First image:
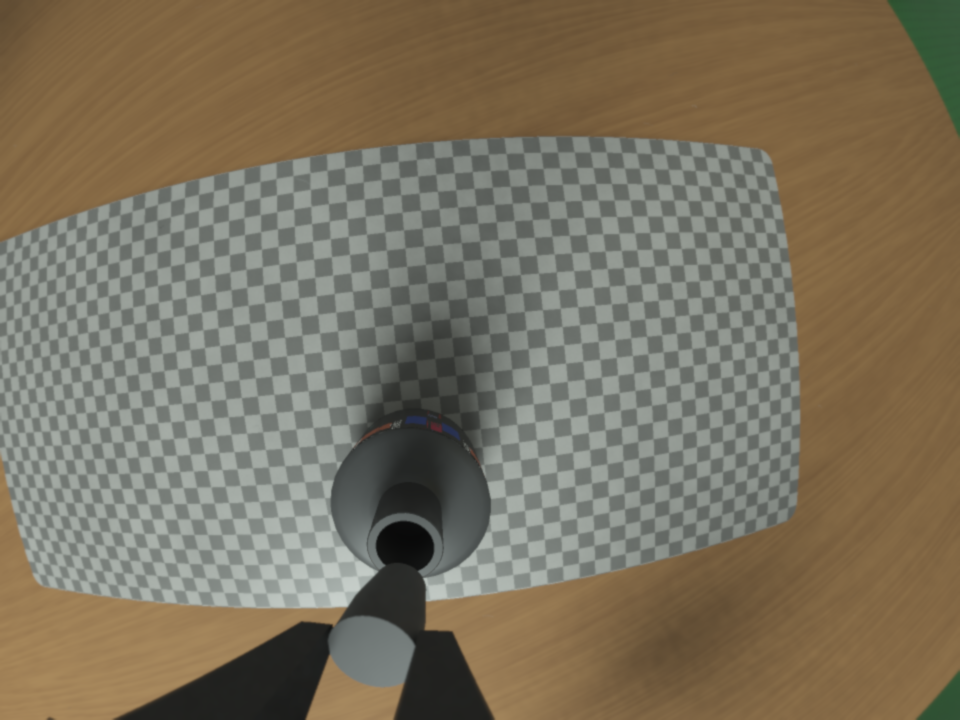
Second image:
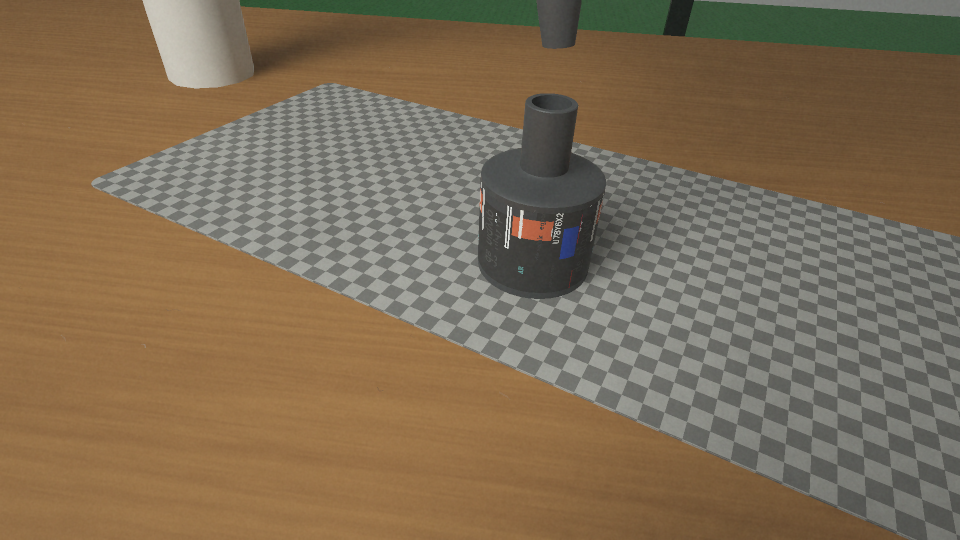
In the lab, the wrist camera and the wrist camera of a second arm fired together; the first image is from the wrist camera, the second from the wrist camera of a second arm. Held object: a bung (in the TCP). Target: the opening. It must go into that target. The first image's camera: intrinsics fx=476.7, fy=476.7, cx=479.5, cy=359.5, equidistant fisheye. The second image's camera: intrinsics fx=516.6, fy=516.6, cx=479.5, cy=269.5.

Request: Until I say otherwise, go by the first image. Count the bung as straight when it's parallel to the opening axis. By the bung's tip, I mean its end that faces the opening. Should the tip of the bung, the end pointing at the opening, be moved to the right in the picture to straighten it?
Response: No

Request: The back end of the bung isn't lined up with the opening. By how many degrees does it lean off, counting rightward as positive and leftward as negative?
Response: -7.6°

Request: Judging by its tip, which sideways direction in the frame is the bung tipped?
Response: Right
